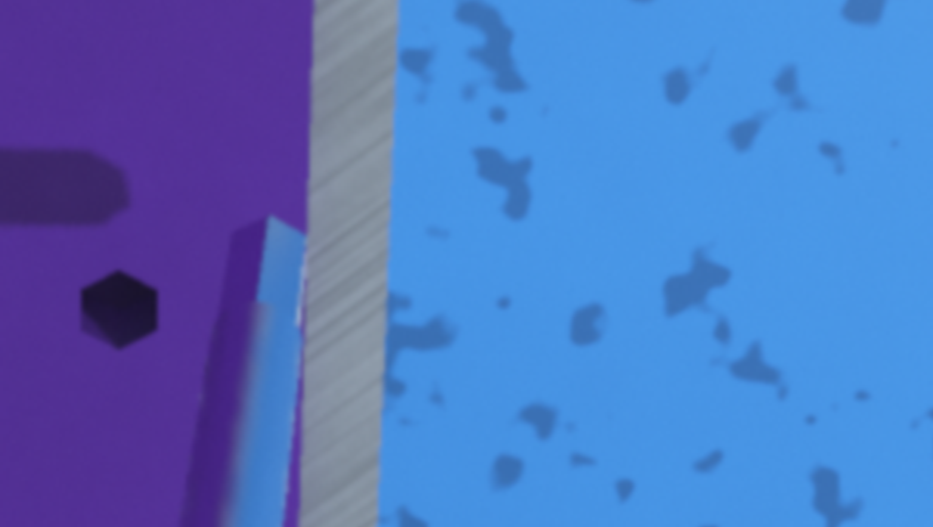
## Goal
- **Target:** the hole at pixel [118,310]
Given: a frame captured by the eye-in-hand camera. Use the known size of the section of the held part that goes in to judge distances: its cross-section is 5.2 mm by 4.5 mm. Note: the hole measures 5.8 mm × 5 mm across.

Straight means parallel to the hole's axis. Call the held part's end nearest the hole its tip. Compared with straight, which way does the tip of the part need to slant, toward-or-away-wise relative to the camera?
Away from the camera
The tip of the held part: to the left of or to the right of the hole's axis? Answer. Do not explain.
Right
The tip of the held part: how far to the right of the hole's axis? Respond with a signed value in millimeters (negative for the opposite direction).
9.6
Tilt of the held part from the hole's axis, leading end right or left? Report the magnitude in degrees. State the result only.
Right, 7.9°
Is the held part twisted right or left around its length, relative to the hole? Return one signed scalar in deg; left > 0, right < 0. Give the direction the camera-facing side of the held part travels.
0.0
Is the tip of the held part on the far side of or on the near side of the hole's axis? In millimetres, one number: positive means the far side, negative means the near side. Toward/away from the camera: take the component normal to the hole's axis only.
-6.9
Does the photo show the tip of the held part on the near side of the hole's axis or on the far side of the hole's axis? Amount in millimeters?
Near side, 6.9 mm
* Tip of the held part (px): (268, 249)
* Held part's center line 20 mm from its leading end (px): (241, 443)
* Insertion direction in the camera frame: [0.03, -0.35, 0.94]
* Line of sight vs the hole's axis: 25.7°
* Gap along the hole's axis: 7.4 mm
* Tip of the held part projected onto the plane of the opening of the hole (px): (261, 201)
